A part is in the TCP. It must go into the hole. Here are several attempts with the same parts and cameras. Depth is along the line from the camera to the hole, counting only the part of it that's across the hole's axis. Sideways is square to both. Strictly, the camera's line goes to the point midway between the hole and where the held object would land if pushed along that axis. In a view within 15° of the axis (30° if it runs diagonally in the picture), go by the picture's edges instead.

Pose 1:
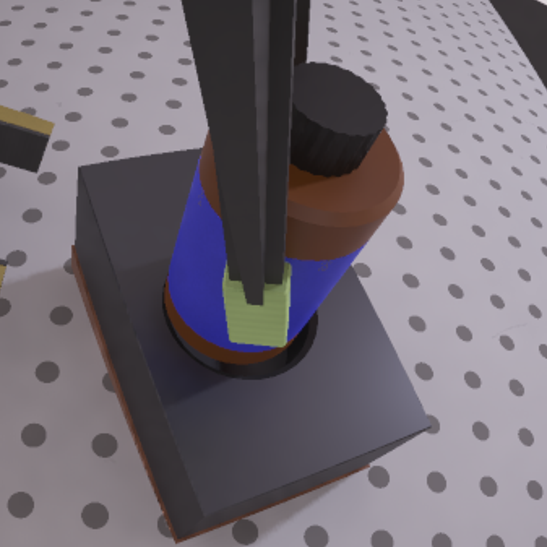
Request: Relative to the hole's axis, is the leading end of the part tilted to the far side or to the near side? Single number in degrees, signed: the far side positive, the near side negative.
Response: 1
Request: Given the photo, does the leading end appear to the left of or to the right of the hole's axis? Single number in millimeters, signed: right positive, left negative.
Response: -2.8
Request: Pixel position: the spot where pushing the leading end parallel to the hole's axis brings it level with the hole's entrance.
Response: [233, 303]
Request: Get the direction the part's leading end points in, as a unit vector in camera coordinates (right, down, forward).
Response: [-0.29, 0.34, 0.90]

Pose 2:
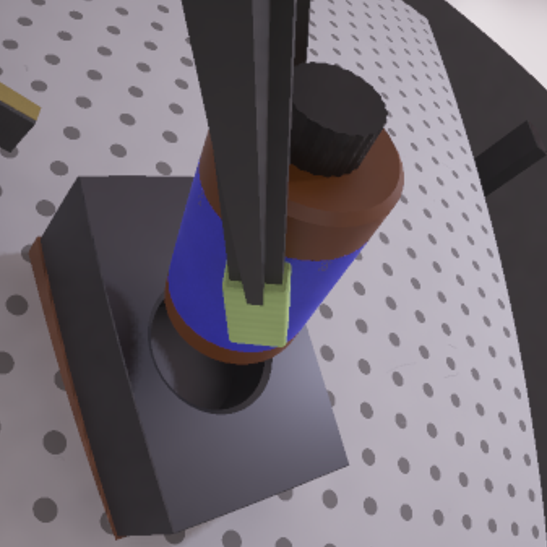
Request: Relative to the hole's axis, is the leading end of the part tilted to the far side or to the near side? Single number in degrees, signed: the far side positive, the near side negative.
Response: 12
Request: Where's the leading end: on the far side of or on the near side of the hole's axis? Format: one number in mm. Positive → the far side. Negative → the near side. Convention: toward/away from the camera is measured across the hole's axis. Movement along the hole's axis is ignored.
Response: -3.2
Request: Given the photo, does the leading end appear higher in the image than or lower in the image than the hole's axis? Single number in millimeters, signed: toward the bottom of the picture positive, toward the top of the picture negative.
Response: -7.9
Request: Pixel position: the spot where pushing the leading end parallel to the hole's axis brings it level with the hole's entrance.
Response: [194, 327]
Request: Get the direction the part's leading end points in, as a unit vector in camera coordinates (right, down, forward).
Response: [-0.29, 0.34, 0.90]

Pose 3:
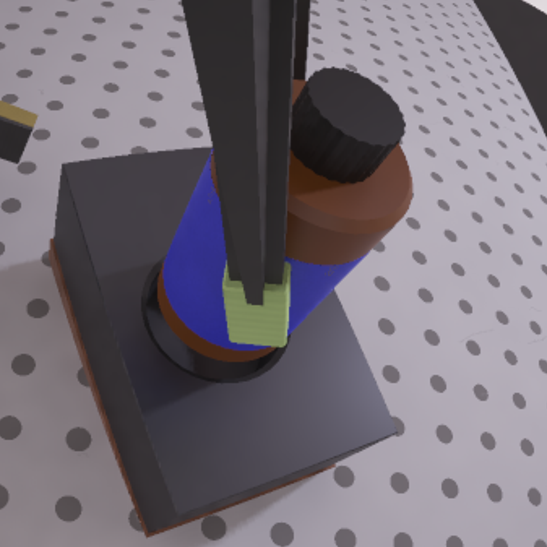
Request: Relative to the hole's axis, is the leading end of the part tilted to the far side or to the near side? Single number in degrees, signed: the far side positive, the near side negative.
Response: 0
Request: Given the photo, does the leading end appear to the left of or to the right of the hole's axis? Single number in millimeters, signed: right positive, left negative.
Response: -0.1
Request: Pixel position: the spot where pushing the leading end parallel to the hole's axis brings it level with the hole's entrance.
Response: [218, 309]
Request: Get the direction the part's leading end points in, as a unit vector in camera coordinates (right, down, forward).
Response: [-0.37, 0.32, 0.87]

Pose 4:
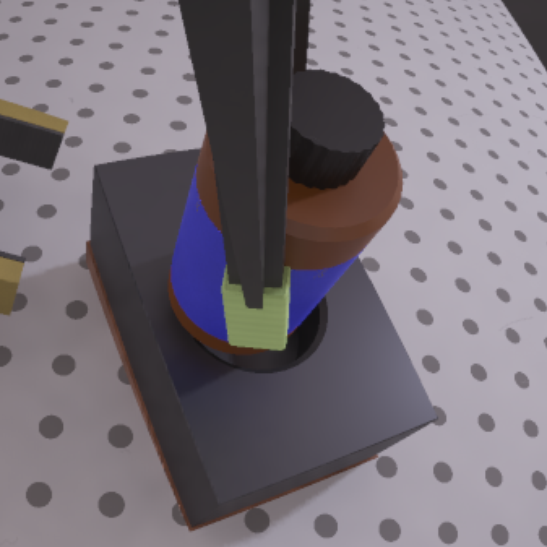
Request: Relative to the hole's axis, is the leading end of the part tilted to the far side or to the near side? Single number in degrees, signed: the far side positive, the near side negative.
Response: 5
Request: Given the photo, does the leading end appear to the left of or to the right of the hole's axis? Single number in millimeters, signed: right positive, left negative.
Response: -6.4
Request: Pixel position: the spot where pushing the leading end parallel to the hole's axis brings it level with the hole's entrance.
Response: [233, 297]
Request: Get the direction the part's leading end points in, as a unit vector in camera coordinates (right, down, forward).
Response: [-0.26, 0.26, 0.93]

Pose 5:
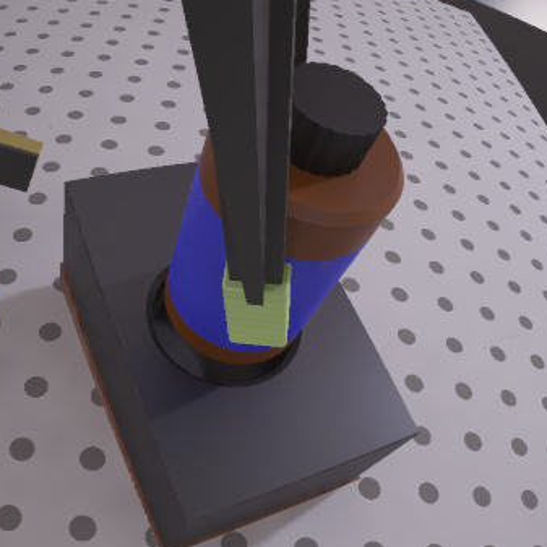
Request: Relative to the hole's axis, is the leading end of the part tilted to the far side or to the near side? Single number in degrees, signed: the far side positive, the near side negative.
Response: 4
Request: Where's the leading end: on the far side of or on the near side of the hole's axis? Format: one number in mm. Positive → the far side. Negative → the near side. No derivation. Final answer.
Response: 2.5
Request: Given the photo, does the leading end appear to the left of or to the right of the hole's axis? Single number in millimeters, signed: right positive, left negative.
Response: 0.6
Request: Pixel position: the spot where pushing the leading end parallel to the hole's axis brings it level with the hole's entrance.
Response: [230, 309]
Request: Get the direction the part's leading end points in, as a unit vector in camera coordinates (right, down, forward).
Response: [-0.29, 0.34, 0.90]
